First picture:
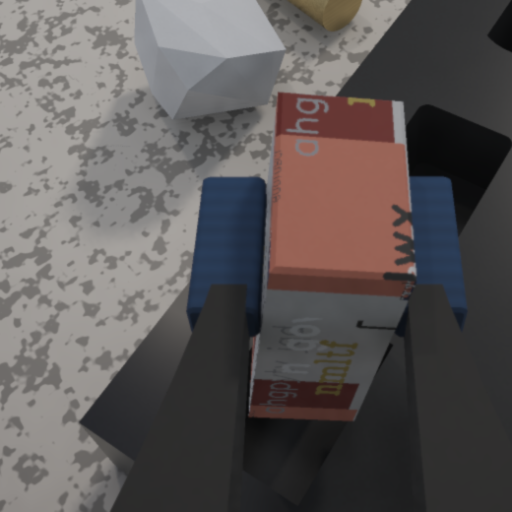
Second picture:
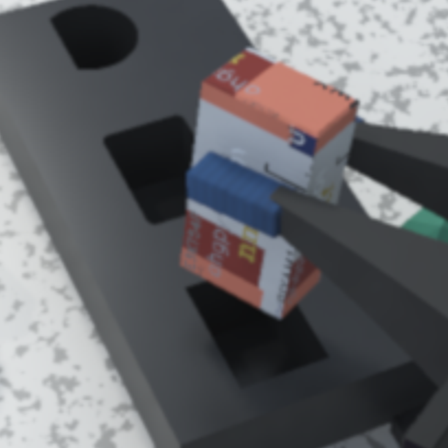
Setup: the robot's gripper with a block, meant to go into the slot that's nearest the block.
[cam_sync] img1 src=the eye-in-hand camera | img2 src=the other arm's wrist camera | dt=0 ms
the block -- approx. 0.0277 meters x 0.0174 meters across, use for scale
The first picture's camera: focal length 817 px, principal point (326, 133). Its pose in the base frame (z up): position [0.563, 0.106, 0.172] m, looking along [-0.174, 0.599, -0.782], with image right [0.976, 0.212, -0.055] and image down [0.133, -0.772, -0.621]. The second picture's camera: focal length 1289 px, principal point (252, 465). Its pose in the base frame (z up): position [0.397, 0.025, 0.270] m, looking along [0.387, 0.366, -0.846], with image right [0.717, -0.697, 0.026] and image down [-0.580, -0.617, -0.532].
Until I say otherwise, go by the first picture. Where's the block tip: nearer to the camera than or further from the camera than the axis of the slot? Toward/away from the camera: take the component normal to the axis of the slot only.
Further

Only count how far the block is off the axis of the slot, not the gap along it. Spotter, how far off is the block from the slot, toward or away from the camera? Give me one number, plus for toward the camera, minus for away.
-3.1 mm
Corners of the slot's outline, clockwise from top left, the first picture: (291, 289), (393, 344), (297, 506), (189, 435)

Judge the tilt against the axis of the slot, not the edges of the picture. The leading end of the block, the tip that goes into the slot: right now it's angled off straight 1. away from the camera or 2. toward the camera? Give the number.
1

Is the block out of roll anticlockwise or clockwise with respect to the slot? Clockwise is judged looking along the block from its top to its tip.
Anticlockwise

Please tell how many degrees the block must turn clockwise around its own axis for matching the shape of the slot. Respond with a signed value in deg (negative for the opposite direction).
32

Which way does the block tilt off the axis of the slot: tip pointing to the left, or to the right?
Left
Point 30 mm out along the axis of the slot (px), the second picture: (259, 237)
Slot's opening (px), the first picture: (294, 388)

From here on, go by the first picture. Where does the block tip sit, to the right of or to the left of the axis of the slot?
Right

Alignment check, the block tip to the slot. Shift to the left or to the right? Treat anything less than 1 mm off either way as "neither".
Left
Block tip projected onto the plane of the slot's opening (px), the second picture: (248, 308)
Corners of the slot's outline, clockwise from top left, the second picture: (184, 287), (269, 259), (329, 357), (240, 389)
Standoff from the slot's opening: 12.5 mm
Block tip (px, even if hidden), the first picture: (302, 340)
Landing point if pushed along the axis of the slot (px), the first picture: (308, 369)
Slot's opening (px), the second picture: (255, 321)
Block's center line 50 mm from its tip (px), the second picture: (281, 91)
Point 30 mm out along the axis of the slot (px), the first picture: (278, 316)
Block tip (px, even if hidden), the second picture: (249, 274)
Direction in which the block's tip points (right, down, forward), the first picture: [-0.12, 0.61, 0.78]
